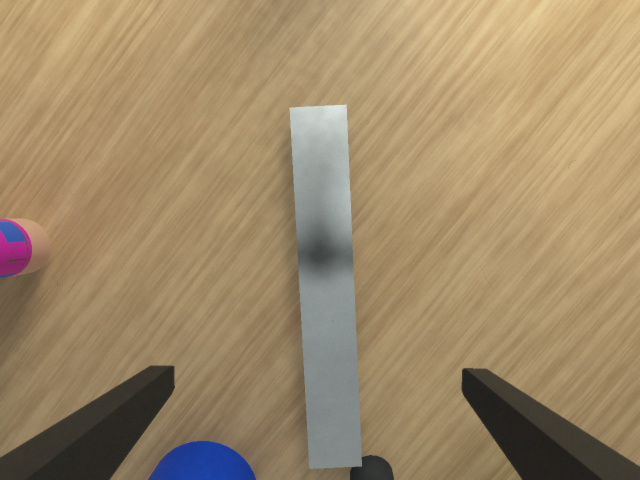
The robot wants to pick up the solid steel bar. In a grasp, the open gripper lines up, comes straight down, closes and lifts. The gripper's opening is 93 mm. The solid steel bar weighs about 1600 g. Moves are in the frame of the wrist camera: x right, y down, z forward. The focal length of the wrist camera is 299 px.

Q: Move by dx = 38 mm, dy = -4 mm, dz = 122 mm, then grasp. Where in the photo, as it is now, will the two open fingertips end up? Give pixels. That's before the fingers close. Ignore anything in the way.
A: (308, 294) and (435, 295)

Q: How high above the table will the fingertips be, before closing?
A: 12 mm

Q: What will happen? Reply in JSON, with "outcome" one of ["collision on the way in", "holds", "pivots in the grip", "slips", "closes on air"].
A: {"outcome": "collision on the way in"}
